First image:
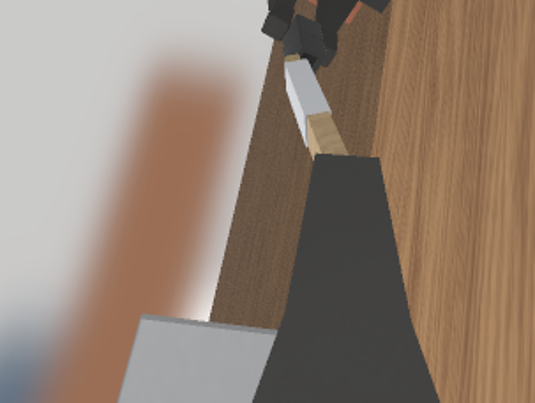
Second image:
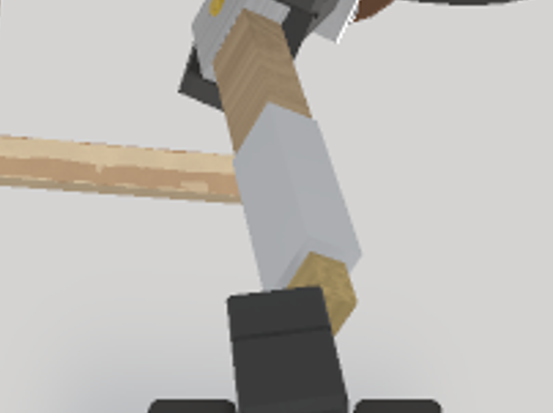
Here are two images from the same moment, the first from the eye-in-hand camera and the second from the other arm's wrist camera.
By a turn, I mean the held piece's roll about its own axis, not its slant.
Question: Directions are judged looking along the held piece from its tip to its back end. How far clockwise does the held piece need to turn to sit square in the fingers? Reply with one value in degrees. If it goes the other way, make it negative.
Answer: -6
